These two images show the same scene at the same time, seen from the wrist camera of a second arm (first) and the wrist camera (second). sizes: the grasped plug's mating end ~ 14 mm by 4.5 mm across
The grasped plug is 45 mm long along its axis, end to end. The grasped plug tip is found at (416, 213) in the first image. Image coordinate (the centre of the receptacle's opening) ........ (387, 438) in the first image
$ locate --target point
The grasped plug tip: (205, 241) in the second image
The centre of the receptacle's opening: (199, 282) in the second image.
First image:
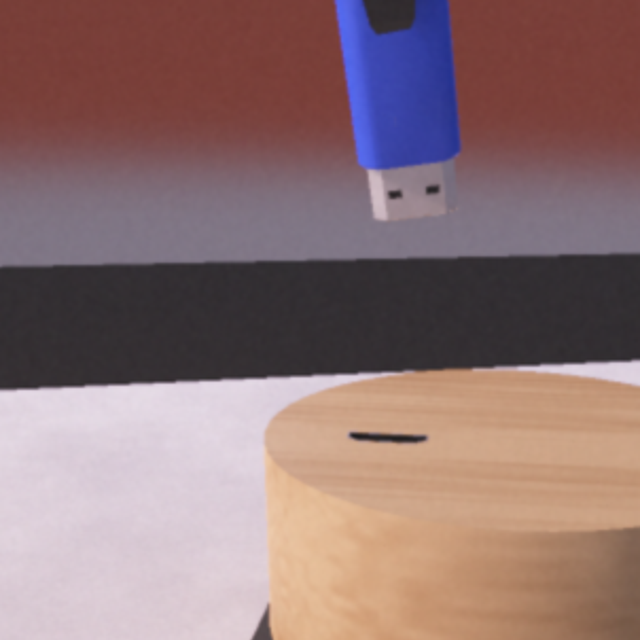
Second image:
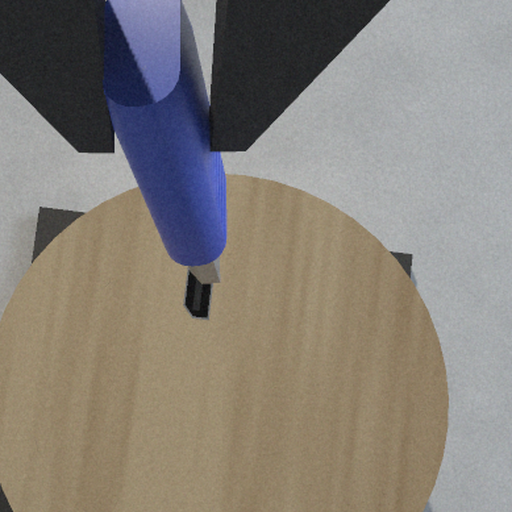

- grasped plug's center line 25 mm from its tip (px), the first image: (398, 52)
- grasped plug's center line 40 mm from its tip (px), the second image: (151, 72)
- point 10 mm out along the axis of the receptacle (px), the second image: (203, 268)
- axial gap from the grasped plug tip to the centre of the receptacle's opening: 39.9 mm
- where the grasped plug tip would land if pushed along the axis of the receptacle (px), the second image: (190, 303)
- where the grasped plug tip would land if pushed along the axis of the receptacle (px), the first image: (411, 441)

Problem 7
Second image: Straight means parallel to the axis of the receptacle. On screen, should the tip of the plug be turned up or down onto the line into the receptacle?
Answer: up

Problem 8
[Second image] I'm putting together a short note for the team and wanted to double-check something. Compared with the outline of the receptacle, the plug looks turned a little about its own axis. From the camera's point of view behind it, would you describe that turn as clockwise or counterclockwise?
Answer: Counterclockwise

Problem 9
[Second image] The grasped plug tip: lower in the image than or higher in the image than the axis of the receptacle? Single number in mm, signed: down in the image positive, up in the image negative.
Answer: 4.4

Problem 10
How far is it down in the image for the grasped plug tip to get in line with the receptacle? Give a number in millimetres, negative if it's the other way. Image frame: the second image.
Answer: -4.4

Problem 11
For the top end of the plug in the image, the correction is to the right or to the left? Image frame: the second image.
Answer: right

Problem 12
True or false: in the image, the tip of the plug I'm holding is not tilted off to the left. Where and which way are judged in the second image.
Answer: True
